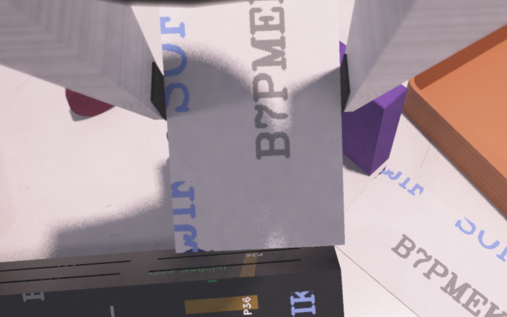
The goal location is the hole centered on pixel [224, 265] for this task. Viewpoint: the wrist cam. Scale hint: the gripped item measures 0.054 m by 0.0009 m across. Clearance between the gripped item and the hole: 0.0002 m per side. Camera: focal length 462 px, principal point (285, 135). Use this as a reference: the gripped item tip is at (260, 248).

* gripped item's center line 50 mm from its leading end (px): (253, 91)
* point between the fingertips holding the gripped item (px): (253, 98)
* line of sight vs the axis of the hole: 69 deg
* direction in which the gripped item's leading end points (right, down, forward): [0.04, 0.99, 0.10]
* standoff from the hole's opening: 11 mm
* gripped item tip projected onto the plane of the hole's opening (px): (263, 281)
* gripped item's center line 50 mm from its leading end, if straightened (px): (246, 91)
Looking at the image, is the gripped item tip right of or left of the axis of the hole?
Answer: right
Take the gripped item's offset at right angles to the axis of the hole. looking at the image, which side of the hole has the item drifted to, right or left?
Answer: right
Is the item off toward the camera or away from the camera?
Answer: toward the camera
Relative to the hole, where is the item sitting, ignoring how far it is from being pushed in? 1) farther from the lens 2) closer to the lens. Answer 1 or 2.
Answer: 2
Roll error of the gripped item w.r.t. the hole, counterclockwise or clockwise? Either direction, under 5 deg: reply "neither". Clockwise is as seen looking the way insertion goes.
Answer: neither
